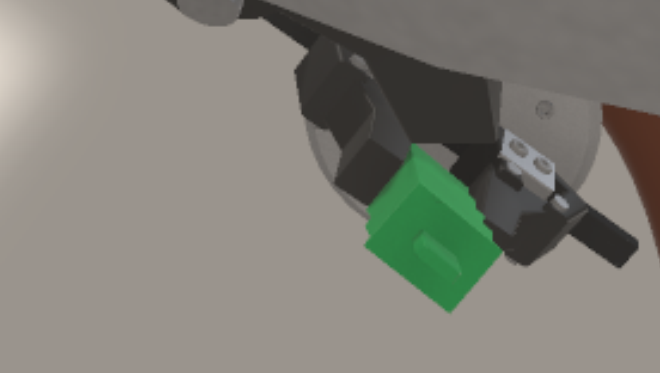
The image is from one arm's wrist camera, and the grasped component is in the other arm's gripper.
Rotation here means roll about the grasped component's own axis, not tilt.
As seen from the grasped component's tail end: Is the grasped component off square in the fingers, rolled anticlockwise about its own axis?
yes

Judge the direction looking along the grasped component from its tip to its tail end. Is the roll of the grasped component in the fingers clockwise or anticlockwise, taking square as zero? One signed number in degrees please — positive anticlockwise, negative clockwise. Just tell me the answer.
-5
